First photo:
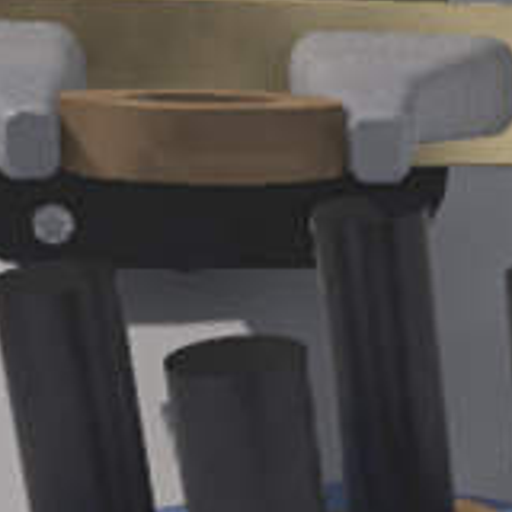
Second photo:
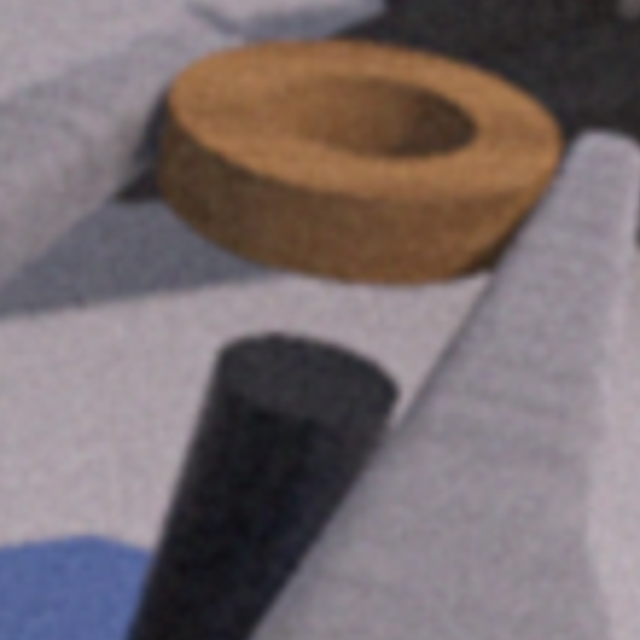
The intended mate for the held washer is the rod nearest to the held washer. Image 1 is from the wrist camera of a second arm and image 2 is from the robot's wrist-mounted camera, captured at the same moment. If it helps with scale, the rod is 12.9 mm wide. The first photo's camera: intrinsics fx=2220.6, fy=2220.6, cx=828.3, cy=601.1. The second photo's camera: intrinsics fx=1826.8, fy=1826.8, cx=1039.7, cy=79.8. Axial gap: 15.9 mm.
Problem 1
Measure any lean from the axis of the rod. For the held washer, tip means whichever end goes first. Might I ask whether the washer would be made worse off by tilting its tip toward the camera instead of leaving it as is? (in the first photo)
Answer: Yes

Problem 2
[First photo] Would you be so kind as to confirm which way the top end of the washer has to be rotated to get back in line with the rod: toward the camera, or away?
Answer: Toward

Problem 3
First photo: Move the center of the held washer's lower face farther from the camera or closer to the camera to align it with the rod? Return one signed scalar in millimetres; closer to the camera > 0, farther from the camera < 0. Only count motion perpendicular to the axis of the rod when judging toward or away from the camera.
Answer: +5

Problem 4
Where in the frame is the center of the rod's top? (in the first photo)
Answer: [235, 355]

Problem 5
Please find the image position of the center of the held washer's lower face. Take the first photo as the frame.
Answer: [206, 169]

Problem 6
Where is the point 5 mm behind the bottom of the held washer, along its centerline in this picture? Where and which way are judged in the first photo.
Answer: [204, 113]

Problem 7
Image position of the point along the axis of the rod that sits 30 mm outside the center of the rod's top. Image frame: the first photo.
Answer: [189, 19]

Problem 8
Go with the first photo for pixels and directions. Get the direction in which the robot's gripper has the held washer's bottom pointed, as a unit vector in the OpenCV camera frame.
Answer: [-0.04, 0.96, 0.28]

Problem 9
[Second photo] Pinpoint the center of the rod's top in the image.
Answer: [309, 376]

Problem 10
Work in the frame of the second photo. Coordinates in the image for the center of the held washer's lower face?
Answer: [357, 198]

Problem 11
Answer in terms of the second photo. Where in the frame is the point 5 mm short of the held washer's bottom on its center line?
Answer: [370, 131]

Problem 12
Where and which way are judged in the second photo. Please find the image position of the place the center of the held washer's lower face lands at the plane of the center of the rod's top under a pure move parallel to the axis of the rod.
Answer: [288, 406]

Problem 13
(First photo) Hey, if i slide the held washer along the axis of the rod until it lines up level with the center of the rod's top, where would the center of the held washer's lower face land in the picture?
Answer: [229, 339]

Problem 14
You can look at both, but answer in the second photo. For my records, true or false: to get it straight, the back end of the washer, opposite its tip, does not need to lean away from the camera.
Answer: False
